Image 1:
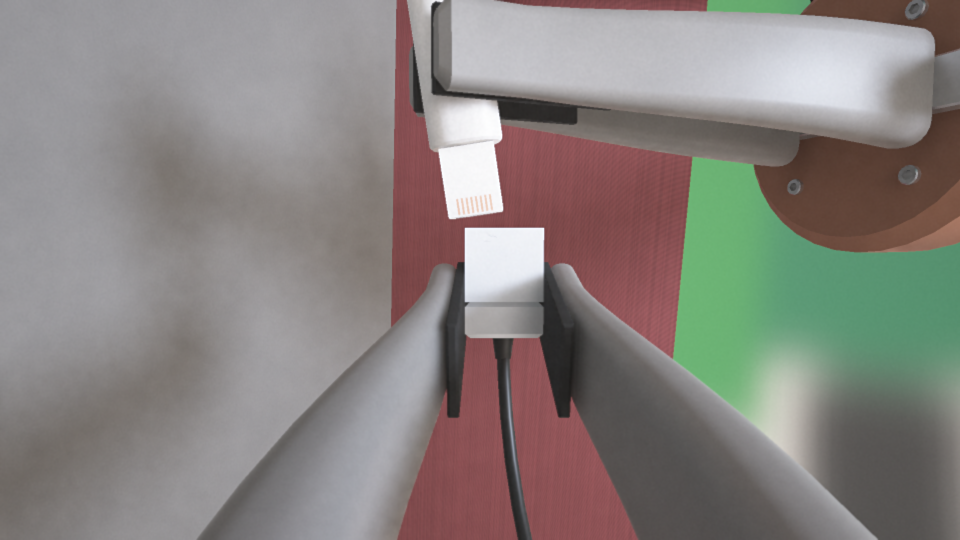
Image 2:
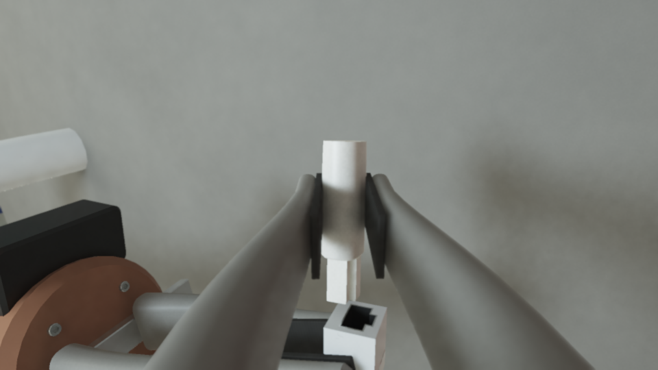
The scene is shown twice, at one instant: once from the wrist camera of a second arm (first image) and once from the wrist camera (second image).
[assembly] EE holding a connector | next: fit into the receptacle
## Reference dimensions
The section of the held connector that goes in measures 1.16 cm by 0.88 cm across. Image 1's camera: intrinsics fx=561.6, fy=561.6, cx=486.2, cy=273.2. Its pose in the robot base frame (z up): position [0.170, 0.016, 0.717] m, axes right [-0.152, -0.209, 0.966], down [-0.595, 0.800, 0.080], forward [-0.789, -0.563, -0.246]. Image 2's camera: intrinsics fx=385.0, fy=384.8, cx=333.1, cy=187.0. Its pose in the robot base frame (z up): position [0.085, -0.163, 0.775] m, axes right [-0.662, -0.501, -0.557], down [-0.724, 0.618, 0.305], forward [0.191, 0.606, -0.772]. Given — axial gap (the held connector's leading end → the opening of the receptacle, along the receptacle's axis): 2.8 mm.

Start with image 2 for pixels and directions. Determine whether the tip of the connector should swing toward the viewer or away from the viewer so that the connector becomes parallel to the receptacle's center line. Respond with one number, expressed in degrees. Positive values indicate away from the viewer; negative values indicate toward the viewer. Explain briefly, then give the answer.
If it were straight, the connector would be seen about 57° from end-on
It's seen about 66° from end-on
Its tail end leans 66 - 57 = 9° away from the viewer, so its tip points toward the viewer
Answer: 9

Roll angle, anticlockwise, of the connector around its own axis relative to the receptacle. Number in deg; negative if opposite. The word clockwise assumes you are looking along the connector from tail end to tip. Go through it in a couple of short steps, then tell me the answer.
Across its tip, its midline runs from [330, 293] to [354, 298]
Matched to the receptacle, that would run from [330, 294] to [354, 298]
So it's rolled about 2° clockwise
Answer: -2

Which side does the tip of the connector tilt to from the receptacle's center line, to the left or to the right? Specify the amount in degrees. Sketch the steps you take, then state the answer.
Tip at [342, 296]
50 mm back along its center line: [345, 148]
If it were straight, that would be at [342, 151]
The difference has a component of 2.0 px to the right
At about 3.2 px/mm, that's 2.0 / 3.2 = 0.6 mm
Its tail end leans asin(0.6 / 50) = 1° that way, so its tip points to the left
Answer: Left, 1 degree

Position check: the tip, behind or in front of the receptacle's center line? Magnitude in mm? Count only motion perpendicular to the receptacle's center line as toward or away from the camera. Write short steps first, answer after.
Image 2: tip at [342, 296], receptacle at [356, 317]
Image 1: tip at [476, 215], receptacle at [503, 228]
Let g be the gap along the axis, d the offset away from image 2's camera, and s the offset to the right in image 2
s ≈ -4.8 mm
In image 2 it looks 6.6 mm out along the axis: 0.81 g + 0.58 d + 0.01 s = 6.6
In image 1 it looks -5.7 mm across the axis (right is positive): -0.95 d - 0.32 s = -5.7
Solving: g = 2.8 mm, d = 7.6 mm
Answer: Behind, 7.6 mm
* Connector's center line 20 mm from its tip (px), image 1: [463, 122]
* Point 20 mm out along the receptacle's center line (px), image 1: [503, 140]
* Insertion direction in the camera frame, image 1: [0.00, 1.00, 0.06]
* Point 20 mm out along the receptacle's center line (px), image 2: [357, 261]
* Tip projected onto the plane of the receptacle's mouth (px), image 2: [342, 303]
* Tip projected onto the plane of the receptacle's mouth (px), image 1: [476, 228]

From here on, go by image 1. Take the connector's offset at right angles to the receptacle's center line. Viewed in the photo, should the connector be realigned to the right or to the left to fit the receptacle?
Right

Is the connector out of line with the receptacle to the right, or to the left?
left
